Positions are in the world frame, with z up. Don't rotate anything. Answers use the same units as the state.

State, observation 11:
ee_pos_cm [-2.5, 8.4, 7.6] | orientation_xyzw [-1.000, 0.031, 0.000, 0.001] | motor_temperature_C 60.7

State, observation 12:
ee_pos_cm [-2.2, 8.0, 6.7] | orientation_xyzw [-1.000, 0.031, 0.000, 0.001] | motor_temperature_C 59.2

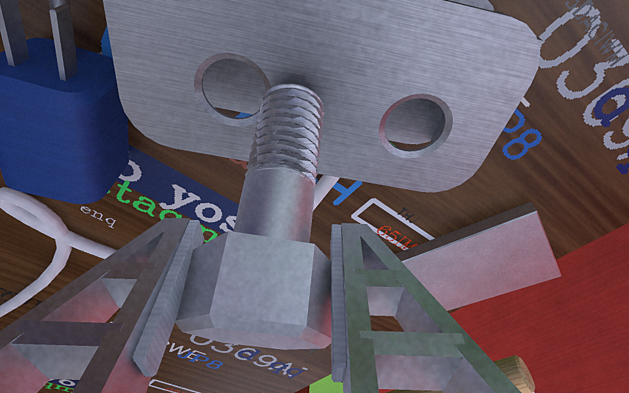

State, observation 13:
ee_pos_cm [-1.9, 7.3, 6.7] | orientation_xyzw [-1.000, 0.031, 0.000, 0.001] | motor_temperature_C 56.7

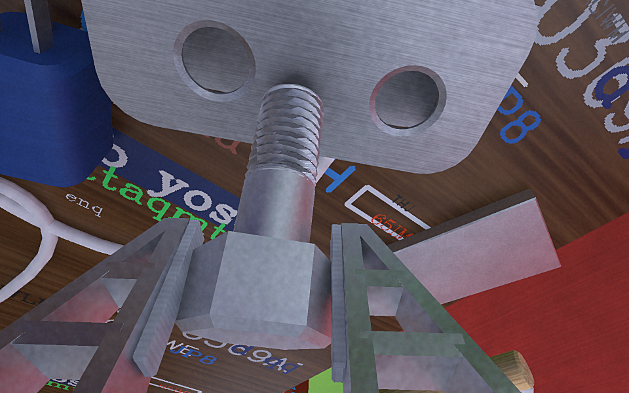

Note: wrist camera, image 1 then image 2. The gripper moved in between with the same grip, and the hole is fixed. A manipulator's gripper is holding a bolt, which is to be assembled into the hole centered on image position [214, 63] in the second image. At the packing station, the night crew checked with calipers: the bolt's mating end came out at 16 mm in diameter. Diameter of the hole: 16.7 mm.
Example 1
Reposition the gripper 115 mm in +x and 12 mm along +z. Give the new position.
[9.6, 7.3, 7.9]
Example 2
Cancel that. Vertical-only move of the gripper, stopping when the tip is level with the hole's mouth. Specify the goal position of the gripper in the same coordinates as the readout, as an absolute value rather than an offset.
[-1.9, 7.3, 6.2]
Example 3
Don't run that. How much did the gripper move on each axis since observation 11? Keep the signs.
[0.6, -1.1, -0.9]
